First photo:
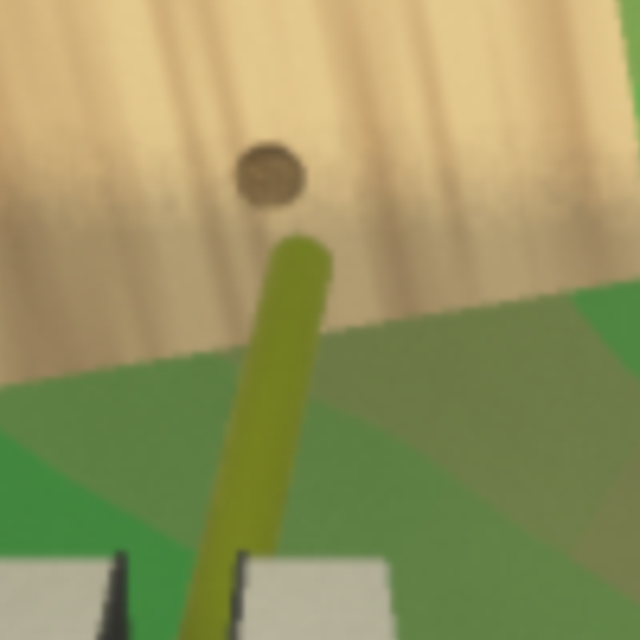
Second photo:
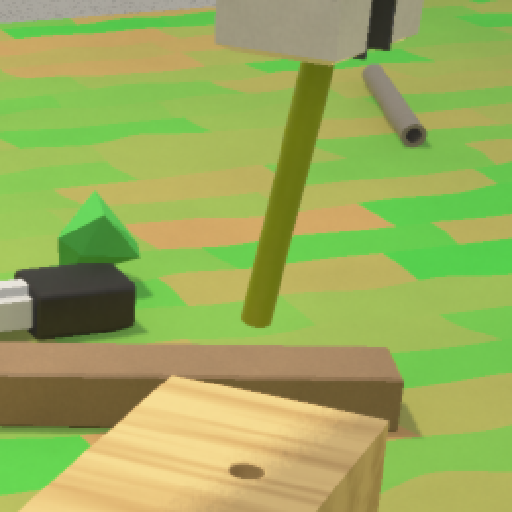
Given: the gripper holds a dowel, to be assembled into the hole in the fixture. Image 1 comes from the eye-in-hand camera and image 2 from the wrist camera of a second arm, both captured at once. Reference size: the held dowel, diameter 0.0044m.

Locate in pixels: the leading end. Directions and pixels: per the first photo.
(300, 262)
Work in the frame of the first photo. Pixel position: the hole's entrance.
(269, 177)
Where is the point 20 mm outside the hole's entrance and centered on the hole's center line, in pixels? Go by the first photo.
(252, 286)
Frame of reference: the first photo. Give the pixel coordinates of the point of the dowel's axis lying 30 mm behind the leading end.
(236, 556)
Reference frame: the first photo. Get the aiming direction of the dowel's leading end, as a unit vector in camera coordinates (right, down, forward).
[0.10, -0.60, 0.80]
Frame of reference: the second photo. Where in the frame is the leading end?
(256, 319)
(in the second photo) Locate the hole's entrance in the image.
(246, 470)
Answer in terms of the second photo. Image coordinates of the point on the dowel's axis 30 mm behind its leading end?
(302, 128)
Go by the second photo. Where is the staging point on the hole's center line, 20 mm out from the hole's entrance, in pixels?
(258, 344)
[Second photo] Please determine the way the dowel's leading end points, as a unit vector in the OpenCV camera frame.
[-0.07, 0.77, 0.63]
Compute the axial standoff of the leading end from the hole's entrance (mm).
22 mm
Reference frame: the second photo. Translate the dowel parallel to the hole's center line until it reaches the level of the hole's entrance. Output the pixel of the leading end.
(243, 457)
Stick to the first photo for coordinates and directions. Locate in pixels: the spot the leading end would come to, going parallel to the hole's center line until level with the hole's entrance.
(314, 143)
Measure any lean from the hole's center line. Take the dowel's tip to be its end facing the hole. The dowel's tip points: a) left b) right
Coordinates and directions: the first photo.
b
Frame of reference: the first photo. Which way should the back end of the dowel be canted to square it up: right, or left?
It should be canted right.
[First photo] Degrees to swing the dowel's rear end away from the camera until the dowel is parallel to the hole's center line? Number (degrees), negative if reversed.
-11.3
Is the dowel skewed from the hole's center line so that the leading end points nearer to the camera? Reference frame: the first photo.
Yes
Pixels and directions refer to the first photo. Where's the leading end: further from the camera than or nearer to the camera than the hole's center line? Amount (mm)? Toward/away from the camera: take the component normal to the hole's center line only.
Nearer, 3 mm
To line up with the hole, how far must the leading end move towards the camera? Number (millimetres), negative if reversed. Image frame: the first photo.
-3
